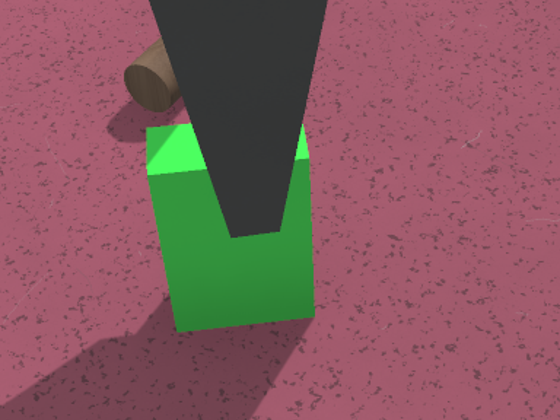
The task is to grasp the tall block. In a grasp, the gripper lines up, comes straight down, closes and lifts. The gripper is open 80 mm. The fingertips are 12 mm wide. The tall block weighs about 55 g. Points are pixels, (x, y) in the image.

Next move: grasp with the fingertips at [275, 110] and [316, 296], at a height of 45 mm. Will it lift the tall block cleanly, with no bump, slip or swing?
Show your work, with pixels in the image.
Way in: clear.
The fingers overlap it by 24 mm from their tips.
Width at the pads: 19 mm
Once gripped, the pads press on it head-on.
Weight: about 55 g
Center of mass: [235, 228], 19 mm horizontally from the middle of where it's gripped
The pads can hold that.
Answer: Yes
